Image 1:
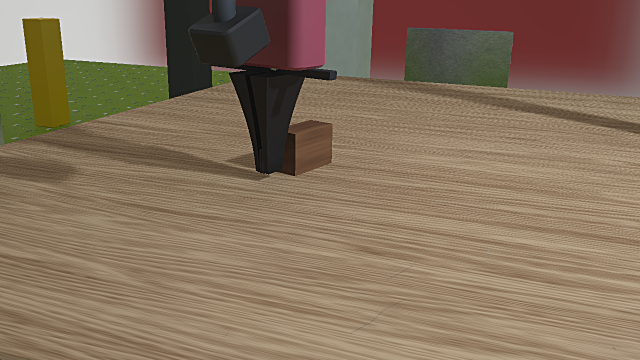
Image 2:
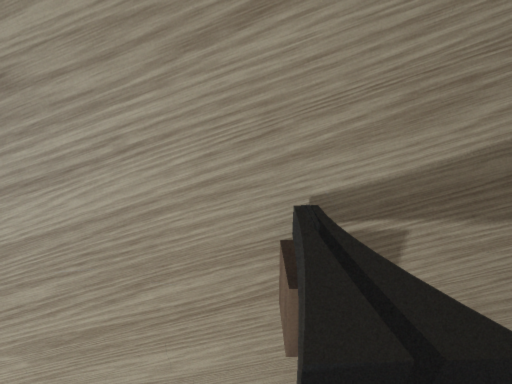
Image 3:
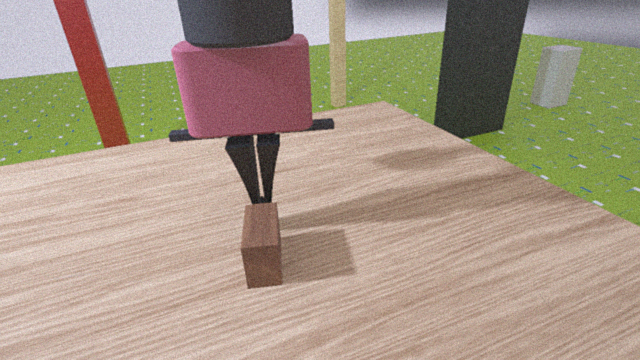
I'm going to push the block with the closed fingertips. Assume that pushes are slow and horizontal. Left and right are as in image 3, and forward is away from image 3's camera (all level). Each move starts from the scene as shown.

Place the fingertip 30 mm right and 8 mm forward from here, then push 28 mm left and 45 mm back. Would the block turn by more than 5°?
Yes

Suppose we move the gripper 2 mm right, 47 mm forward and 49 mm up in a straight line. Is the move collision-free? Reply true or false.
true

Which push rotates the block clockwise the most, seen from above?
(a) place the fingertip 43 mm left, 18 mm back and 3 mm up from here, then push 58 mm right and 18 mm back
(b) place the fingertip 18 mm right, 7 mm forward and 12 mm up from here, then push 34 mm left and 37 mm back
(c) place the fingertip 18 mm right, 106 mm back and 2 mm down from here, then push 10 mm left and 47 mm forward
(a)

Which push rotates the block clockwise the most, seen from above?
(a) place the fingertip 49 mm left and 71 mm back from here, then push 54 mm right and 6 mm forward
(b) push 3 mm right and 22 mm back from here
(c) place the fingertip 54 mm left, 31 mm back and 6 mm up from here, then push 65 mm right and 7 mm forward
(c)

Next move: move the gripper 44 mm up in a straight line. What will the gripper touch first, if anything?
Nothing

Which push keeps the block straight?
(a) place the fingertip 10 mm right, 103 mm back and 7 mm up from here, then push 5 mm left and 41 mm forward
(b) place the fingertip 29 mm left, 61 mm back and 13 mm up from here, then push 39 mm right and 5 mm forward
(a)
